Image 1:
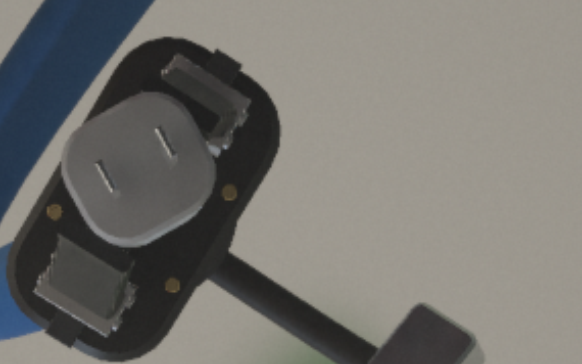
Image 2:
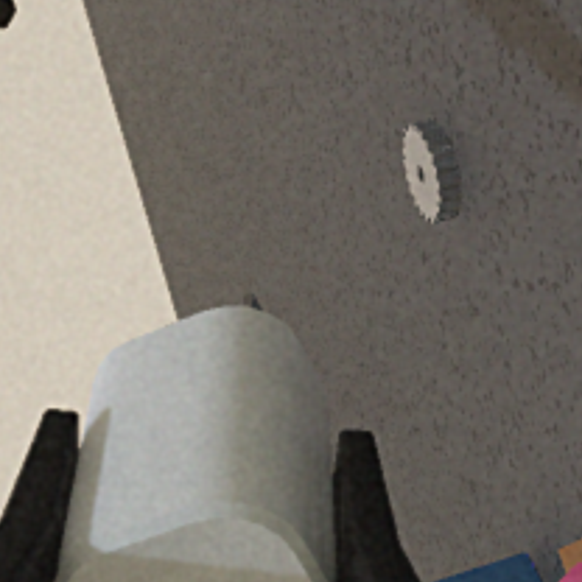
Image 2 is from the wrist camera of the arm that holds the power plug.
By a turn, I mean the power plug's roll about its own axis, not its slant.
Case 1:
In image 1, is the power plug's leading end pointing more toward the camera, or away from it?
toward

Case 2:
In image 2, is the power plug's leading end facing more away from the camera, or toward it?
away

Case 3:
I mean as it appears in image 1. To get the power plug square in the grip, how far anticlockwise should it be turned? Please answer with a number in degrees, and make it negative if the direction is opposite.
29
